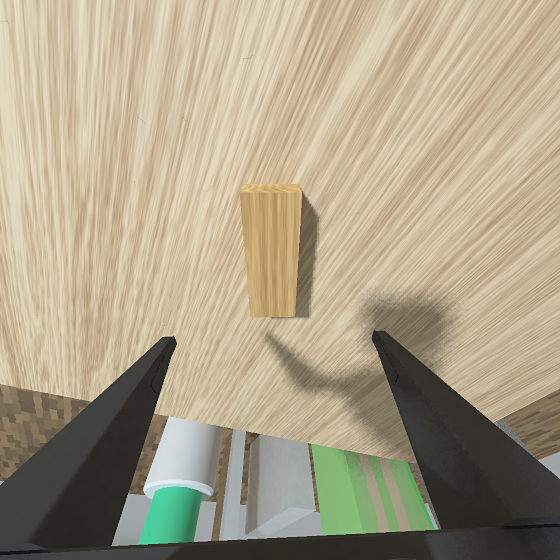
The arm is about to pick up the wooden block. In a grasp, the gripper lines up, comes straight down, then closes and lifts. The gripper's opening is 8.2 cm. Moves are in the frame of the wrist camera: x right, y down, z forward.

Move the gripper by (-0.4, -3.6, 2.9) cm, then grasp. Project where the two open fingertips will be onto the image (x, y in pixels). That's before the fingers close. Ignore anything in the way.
(193, 259) and (343, 256)

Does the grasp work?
Yes.

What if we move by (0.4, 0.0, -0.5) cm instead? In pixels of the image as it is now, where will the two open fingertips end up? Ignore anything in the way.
(181, 342) and (387, 337)

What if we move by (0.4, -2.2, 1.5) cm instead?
(197, 285) and (367, 281)

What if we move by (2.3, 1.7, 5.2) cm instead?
(249, 345) and (376, 341)

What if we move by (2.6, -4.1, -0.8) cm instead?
(234, 237) and (446, 234)

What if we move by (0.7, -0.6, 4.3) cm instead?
(220, 310) and (356, 307)

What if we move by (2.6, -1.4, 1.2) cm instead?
(244, 303) and (417, 299)

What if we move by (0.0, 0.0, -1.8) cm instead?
(152, 353) and (392, 346)
